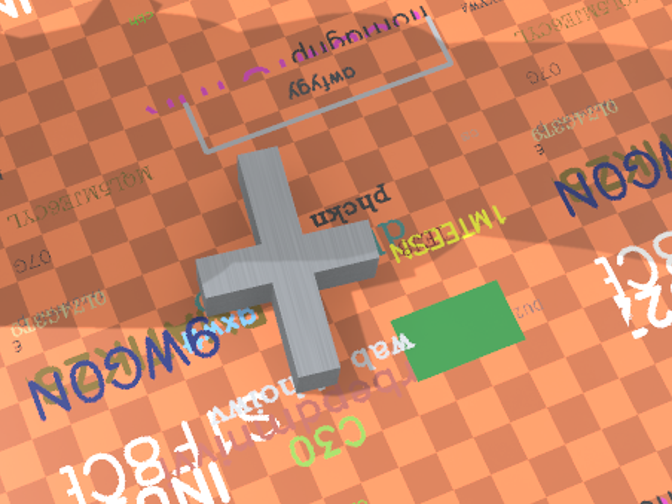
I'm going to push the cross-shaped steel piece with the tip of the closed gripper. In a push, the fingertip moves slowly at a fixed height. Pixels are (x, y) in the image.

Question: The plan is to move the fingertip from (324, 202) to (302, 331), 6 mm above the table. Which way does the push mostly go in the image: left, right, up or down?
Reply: down

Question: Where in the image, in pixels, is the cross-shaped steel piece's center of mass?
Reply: (286, 268)

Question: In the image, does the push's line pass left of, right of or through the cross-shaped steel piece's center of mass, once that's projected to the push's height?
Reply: Right of it

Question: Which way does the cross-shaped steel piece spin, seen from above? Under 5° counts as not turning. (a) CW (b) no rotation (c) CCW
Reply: a
